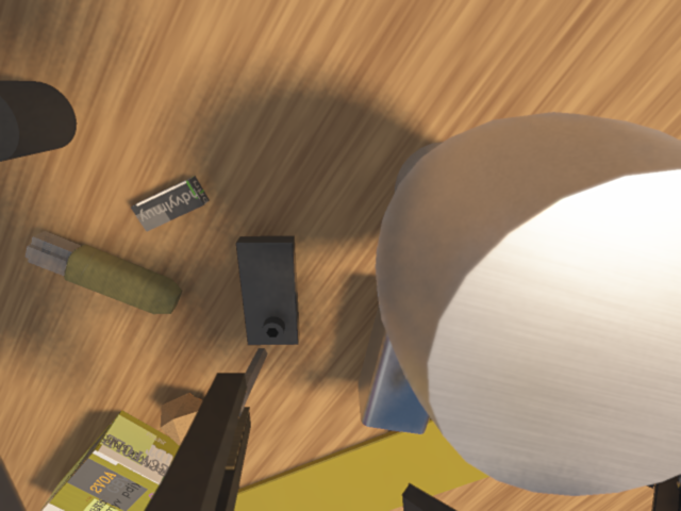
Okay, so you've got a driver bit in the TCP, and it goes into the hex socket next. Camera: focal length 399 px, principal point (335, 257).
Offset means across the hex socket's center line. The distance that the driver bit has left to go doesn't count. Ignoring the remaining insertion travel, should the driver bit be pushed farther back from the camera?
Yes.

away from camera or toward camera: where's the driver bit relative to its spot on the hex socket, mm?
toward camera, 2.2 mm

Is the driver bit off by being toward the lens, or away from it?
Toward the lens, 2.2 mm.

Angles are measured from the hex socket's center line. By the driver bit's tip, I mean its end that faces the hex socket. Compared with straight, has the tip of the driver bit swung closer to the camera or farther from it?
farther

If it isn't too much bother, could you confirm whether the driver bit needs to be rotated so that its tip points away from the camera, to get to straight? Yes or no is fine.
No

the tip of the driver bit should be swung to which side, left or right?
left

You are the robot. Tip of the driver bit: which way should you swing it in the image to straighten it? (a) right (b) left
b

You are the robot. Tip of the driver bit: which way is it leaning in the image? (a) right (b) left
a

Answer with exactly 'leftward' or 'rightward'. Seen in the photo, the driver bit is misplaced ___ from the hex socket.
leftward

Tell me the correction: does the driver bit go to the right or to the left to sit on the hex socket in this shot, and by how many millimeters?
To the right, 1.9 millimeters

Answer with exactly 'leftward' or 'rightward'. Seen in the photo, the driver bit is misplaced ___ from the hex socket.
leftward
